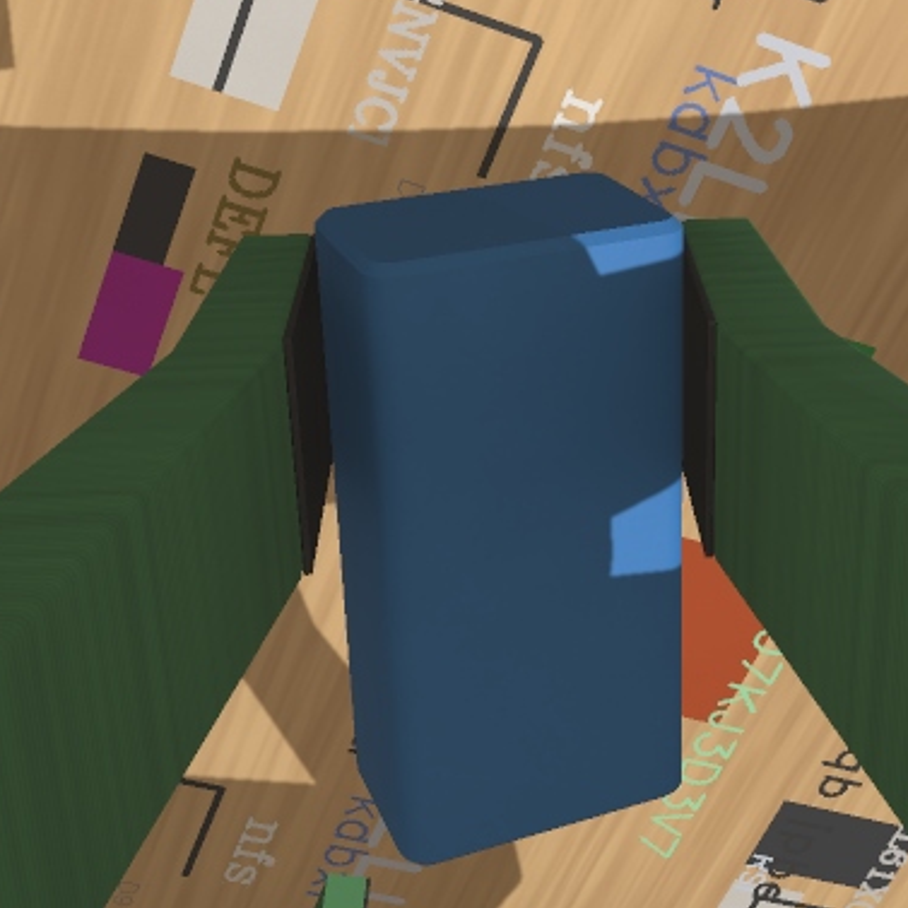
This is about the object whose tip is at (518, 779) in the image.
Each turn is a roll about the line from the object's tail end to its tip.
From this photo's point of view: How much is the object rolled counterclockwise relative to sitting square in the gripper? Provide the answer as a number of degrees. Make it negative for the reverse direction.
20
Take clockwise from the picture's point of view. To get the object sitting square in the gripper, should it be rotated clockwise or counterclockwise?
clockwise
